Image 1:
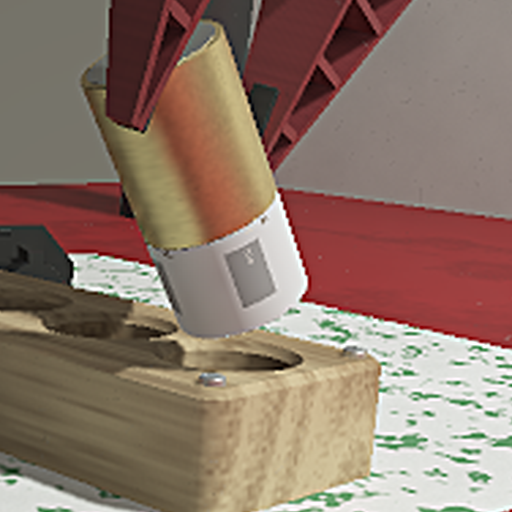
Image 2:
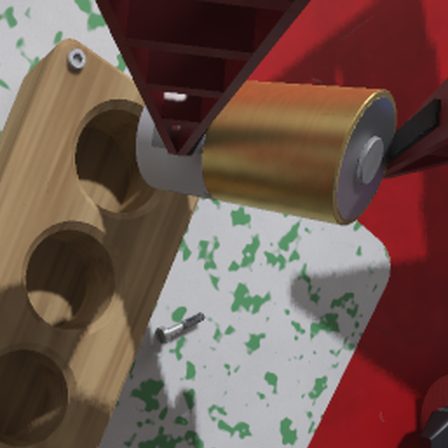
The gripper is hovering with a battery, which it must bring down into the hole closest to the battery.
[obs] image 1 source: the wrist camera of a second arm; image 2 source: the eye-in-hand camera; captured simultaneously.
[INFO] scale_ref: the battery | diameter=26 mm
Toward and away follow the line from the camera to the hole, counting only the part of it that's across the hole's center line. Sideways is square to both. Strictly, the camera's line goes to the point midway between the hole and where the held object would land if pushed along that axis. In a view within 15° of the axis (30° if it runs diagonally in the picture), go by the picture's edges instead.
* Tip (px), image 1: [242, 301]
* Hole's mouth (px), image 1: [227, 354]
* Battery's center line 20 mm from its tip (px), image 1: [208, 209]
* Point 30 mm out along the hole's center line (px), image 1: [237, 201]
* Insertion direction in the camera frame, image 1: [-0.06, 0.95, 0.30]
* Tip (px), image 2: [168, 134]
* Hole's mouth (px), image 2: [123, 160]
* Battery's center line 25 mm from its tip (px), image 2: [256, 146]
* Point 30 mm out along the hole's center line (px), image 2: [188, 131]
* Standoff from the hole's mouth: 11.9 mm
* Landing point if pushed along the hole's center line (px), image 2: [143, 145]
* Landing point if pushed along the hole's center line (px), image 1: [238, 362]

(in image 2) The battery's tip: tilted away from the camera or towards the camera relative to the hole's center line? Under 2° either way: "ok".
Towards

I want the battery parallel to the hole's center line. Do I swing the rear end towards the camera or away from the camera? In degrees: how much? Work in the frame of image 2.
15° towards

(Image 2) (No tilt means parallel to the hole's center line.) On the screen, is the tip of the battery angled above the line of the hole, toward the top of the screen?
Yes

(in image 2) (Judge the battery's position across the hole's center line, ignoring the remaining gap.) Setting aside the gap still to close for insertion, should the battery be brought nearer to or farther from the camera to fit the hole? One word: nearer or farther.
nearer

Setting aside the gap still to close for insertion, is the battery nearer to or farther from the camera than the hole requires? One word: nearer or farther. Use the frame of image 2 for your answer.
farther

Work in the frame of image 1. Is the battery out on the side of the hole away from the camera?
No

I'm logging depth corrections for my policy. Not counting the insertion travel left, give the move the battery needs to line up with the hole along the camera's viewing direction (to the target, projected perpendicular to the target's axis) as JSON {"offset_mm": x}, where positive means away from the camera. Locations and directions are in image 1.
{"offset_mm": 7.0}

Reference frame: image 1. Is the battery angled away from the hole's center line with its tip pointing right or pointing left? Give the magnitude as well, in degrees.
22° right

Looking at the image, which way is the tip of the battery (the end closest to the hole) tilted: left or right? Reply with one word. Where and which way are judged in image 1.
right
